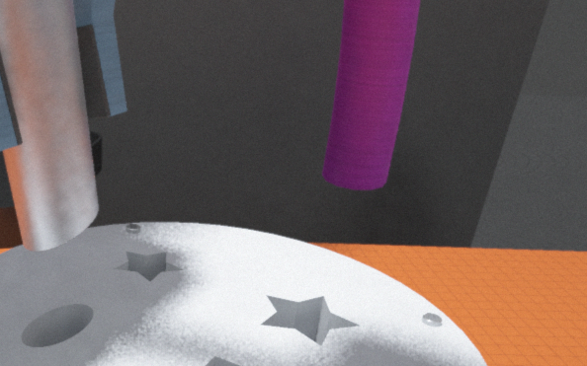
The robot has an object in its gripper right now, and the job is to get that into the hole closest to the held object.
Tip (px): (62, 227)
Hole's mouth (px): (58, 324)
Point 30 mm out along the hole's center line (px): (57, 240)
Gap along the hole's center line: 34.5 mm
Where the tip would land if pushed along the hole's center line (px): (63, 325)
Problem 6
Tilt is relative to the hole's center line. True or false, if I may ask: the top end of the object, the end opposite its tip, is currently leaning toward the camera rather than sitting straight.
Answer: True
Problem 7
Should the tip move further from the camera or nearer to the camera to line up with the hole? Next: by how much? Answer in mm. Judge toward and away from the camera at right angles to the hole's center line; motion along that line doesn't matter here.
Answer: 0.7 mm further
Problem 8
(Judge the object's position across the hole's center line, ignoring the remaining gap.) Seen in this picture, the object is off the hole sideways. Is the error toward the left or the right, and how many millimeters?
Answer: Toward the right, 1.6 mm
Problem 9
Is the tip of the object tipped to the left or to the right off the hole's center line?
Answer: Right
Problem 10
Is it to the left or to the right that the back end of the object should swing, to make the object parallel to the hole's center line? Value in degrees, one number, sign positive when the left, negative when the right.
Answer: -7.4
